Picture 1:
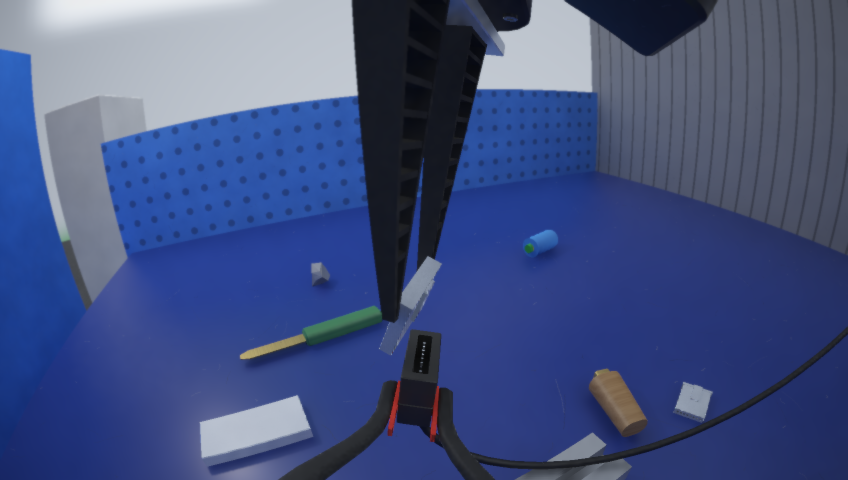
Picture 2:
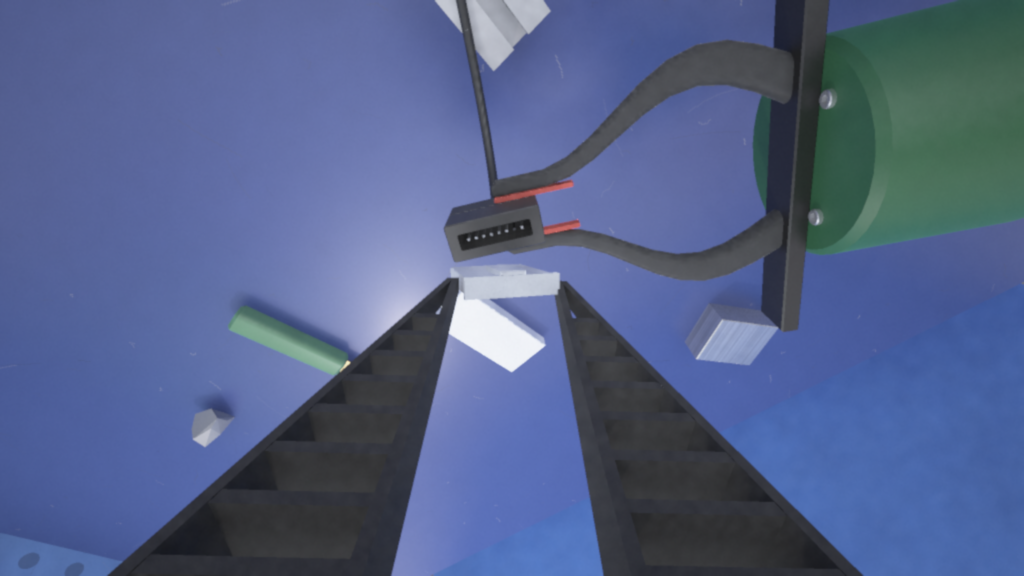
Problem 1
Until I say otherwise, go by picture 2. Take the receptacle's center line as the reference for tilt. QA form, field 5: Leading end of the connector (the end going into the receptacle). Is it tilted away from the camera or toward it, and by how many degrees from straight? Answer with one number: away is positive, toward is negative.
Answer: 18°
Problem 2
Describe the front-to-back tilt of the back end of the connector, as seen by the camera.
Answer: Leaning toward the camera
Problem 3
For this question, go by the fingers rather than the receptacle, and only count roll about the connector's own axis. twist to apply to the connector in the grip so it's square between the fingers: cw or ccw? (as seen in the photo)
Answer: cw
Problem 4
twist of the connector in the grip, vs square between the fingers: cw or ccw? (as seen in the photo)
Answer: ccw
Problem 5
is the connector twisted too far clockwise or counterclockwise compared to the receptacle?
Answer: clockwise
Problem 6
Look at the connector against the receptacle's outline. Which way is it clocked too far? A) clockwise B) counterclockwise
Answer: A
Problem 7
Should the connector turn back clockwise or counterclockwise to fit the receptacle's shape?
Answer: counterclockwise
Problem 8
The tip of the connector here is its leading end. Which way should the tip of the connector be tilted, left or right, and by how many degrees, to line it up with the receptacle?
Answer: Right, 14 degrees
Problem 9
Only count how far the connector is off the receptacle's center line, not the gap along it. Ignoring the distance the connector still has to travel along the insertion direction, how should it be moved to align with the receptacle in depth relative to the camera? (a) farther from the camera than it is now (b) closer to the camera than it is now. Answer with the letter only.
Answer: b
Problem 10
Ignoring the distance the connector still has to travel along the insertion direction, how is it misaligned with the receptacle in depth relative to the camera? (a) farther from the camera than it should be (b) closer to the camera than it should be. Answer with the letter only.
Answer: a
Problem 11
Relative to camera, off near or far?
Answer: Far
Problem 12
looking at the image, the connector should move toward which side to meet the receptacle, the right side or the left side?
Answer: the right side
